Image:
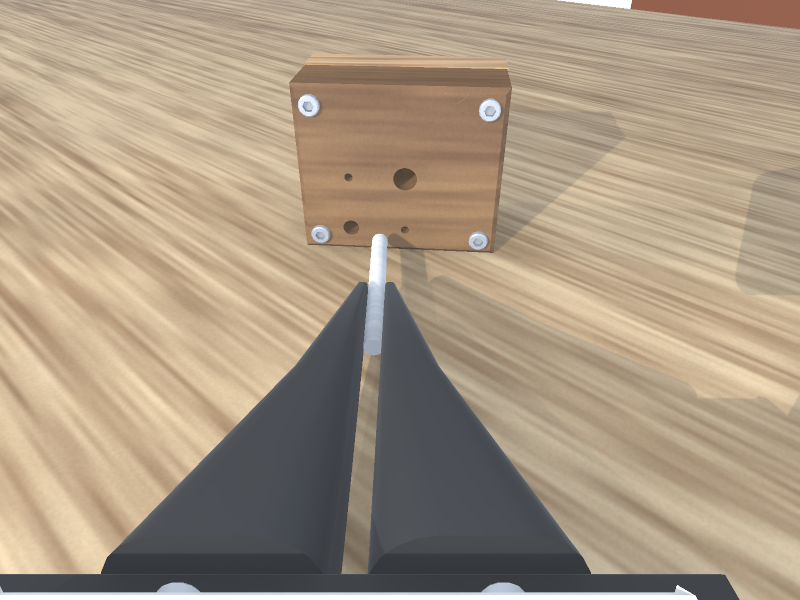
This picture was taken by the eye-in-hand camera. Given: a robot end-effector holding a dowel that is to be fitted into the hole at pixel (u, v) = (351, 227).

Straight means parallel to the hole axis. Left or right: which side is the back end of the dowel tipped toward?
Right

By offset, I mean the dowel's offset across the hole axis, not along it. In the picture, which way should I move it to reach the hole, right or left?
left

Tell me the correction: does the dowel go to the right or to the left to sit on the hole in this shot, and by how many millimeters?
To the left, 9.7 millimeters

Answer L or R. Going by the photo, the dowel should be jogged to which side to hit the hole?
L

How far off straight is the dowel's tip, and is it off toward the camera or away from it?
2.6°, away from the camera

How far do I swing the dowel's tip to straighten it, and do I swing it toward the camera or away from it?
2.6°, toward the camera
